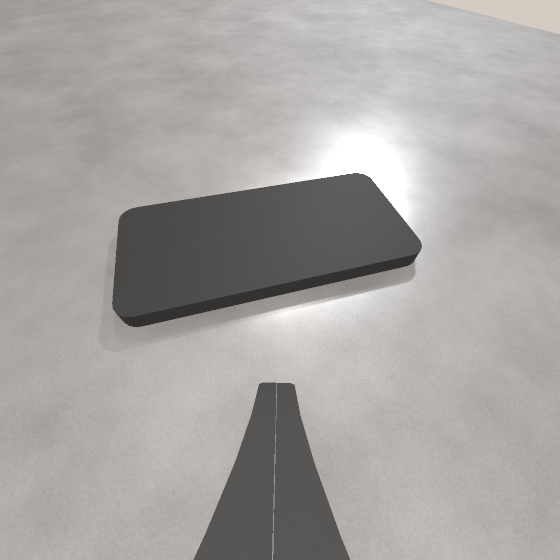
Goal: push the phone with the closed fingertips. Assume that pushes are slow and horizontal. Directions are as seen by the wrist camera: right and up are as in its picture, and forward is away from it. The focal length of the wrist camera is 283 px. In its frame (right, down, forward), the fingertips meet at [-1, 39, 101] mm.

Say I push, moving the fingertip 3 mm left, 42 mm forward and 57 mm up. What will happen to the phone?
It slides along with almost no turn.

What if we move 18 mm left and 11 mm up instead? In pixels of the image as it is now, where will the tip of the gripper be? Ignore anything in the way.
[226, 356]
